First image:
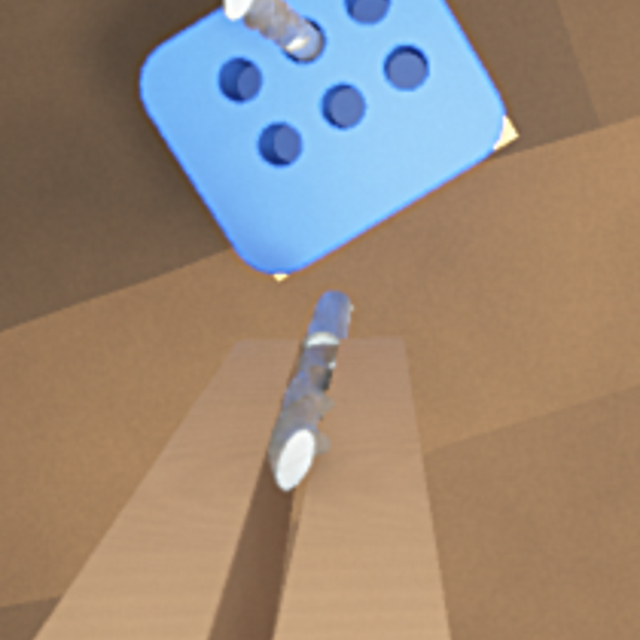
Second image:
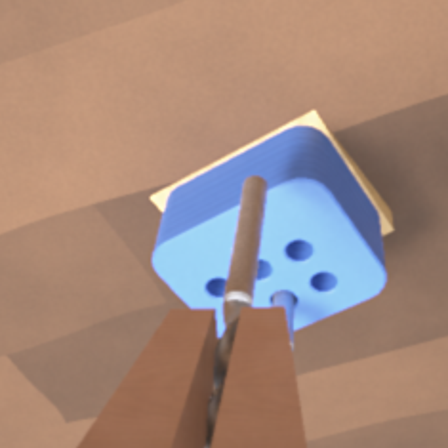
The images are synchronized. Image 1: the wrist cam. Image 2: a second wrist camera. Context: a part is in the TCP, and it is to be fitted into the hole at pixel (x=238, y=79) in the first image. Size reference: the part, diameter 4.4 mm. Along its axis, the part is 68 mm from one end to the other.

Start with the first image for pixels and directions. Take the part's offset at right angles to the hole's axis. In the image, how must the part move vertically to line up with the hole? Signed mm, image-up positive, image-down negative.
+28.7 mm
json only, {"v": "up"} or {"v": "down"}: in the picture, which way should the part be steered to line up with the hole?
{"v": "up"}
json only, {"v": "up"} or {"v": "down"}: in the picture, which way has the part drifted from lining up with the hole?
{"v": "down"}
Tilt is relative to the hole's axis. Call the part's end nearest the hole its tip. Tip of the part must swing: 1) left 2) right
2
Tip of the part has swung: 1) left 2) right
1
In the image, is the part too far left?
No
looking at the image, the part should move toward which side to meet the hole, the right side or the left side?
the left side
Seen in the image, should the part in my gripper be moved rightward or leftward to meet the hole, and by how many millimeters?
Leftward, 12.3 mm
